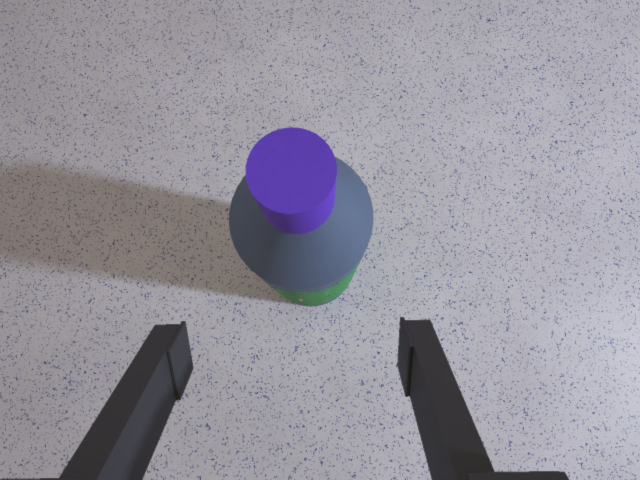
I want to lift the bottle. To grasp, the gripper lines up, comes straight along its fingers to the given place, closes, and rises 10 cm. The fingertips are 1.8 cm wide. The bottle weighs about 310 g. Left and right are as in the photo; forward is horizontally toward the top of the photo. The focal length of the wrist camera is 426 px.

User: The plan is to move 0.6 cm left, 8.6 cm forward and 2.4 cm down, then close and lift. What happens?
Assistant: It's held firmly, and lifts cleanly.

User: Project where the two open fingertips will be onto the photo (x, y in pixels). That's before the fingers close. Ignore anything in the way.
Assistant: (208, 126) and (366, 123)

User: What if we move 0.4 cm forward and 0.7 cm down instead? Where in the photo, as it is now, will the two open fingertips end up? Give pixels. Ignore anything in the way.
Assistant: (197, 332) and (394, 329)
